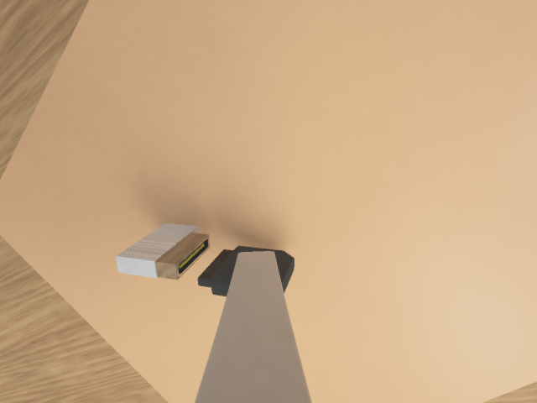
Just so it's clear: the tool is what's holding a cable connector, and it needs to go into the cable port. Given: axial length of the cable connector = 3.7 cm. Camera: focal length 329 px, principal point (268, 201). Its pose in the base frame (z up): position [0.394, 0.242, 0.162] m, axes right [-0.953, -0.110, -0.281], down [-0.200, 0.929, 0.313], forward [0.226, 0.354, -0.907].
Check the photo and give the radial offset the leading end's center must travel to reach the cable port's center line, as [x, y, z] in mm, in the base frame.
[0.7, -5.0, 0.6]
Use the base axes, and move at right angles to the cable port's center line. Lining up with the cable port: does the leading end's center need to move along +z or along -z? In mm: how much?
+z, 0.6 mm
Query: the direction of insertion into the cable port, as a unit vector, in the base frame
[0.99, 0.14, 0.00]
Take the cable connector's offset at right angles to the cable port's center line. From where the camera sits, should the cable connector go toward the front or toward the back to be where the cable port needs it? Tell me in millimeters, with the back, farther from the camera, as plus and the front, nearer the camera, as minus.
-3.1 mm
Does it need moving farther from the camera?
No.
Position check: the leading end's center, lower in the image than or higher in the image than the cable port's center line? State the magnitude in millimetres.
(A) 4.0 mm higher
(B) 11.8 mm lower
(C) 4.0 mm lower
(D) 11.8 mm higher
C
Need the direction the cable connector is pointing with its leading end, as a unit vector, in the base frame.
[0.99, 0.14, 0.00]
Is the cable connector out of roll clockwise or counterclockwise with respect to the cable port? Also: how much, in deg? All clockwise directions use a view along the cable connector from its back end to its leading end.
0°
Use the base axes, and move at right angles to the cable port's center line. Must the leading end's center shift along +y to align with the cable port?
No
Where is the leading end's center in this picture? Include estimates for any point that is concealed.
(212, 266)
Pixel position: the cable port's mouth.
(194, 255)
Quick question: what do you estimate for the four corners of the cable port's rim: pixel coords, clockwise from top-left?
(177, 265), (207, 238), (208, 246), (178, 275)
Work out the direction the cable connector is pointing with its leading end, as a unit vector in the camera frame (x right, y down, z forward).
[-0.96, -0.07, 0.27]
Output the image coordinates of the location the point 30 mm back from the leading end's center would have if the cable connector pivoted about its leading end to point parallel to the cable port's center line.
(272, 274)
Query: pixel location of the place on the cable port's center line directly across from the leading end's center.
(210, 257)
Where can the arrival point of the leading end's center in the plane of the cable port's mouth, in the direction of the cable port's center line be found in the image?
(196, 264)
